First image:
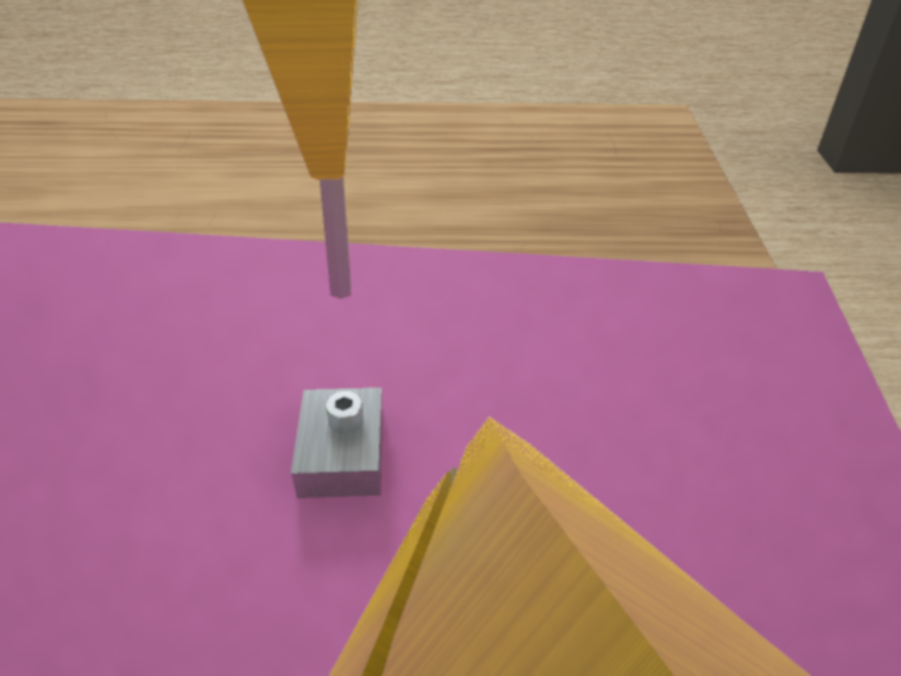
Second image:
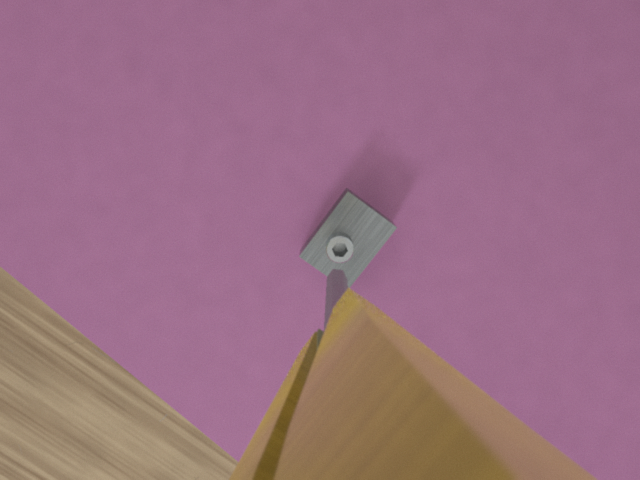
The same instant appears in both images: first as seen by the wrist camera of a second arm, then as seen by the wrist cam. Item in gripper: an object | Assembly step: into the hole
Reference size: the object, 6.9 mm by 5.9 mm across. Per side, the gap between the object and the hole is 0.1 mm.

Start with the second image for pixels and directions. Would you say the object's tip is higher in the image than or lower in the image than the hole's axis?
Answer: Higher
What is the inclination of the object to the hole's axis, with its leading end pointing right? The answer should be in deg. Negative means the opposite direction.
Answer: 1
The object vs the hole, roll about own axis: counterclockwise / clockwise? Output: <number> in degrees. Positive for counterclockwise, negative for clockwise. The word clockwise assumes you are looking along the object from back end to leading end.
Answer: 1
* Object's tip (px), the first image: (341, 292)
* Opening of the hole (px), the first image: (343, 403)
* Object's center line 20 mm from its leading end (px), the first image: (336, 234)
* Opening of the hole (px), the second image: (339, 249)
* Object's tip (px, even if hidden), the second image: (337, 277)
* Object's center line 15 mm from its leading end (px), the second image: (337, 291)
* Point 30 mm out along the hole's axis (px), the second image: (342, 270)
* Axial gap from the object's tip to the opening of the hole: 0.047 m
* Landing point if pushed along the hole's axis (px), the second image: (333, 243)
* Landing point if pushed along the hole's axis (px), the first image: (355, 404)
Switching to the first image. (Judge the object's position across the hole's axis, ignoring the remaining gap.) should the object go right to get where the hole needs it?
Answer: no
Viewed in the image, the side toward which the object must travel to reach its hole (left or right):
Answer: Left
